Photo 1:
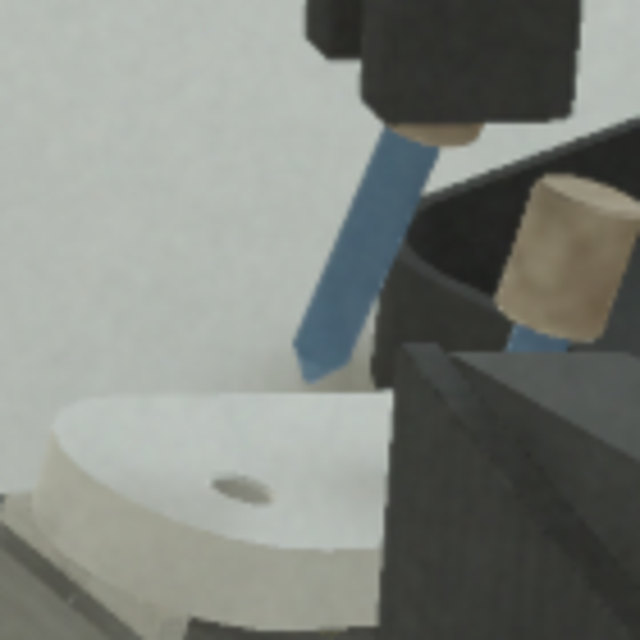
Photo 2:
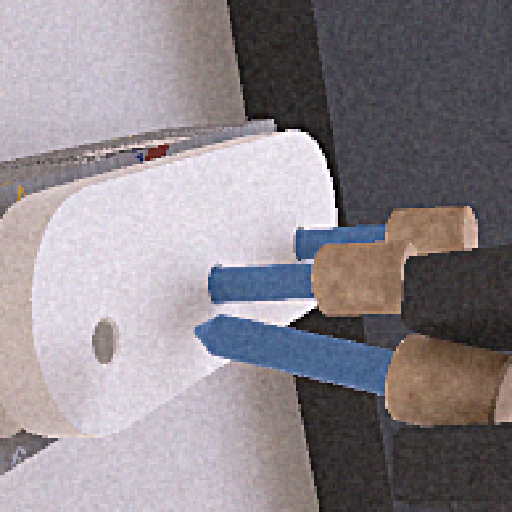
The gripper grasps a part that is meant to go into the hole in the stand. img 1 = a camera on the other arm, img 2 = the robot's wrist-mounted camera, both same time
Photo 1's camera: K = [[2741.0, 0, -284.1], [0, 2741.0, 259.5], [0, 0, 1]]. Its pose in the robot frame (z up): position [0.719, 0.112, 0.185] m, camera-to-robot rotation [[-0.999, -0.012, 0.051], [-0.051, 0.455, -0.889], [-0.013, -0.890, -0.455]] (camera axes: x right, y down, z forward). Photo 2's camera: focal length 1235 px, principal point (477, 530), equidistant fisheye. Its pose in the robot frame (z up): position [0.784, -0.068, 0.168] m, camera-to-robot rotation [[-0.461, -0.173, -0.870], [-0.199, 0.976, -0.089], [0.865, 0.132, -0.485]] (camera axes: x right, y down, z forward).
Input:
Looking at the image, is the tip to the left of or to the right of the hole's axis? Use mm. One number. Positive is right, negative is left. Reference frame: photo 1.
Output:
2
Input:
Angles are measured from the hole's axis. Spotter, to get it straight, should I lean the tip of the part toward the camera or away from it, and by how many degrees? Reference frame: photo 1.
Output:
Toward the camera, 11.9°
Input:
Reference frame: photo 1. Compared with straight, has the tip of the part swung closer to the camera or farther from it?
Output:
farther
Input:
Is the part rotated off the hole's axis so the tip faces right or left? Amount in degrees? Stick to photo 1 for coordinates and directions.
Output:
4.5 degrees left
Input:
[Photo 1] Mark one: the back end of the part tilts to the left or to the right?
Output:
right
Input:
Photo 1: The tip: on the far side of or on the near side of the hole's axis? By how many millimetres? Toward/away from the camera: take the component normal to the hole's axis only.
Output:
3 mm to the far side
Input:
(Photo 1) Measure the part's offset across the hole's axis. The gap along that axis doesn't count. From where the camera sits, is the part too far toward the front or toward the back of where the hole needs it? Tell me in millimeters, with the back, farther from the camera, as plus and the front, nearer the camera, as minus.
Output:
+3 mm
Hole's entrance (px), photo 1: (242, 488)
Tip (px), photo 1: (308, 379)
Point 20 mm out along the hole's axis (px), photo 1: (310, 277)
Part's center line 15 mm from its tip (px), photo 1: (370, 236)
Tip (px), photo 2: (196, 330)
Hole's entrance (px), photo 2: (106, 342)
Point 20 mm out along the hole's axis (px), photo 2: (257, 336)
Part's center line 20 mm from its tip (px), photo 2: (348, 363)
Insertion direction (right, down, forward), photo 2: [-0.97, -0.03, 0.26]
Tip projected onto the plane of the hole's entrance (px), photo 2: (122, 333)
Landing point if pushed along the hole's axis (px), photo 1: (274, 487)
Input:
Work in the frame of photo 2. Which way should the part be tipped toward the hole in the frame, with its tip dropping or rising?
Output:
dropping
